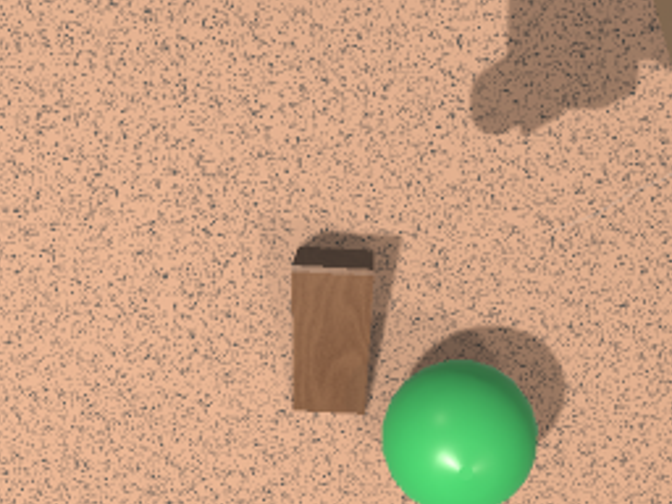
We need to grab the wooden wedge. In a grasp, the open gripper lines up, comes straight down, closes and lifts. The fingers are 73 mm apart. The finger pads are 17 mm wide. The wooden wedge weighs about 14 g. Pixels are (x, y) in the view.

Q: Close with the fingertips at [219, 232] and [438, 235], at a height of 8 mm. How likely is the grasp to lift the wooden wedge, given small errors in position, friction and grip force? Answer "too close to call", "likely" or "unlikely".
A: too close to call
